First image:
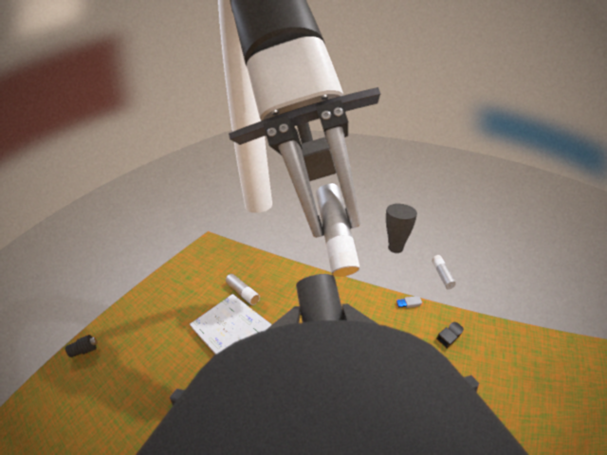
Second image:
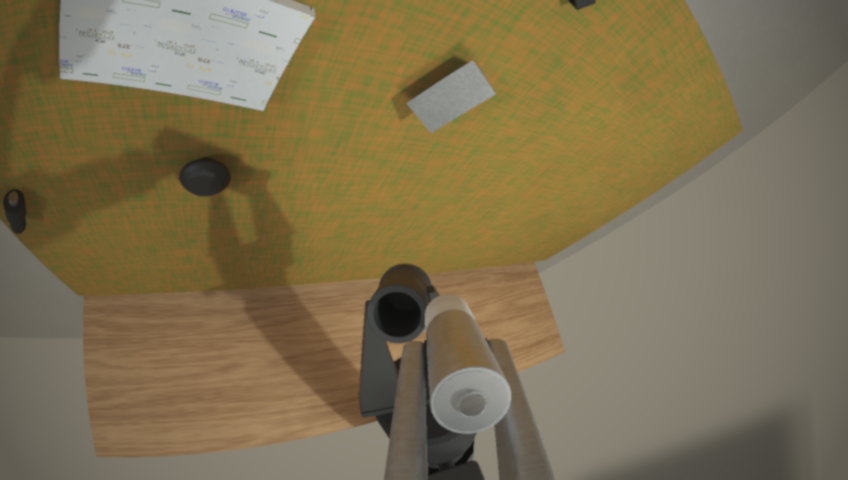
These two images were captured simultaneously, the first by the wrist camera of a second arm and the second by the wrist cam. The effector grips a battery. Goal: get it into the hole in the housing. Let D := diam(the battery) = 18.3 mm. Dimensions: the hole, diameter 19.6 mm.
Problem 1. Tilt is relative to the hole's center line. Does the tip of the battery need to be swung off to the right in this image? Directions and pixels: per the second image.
Yes.
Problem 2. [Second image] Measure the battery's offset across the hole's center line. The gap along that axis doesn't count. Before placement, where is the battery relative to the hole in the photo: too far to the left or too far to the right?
It's too far to the right.
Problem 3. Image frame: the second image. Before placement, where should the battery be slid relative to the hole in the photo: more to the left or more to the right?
It should be slid more to the left.
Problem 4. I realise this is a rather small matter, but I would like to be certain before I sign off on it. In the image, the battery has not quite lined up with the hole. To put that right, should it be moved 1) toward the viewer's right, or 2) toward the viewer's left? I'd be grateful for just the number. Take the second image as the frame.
2
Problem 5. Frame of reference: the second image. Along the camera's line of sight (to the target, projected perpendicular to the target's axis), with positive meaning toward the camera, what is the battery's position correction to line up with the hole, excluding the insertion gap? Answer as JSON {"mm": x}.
{"mm": -1.8}
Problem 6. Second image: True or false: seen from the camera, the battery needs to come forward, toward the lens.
False
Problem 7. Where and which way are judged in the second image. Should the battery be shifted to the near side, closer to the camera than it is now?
No
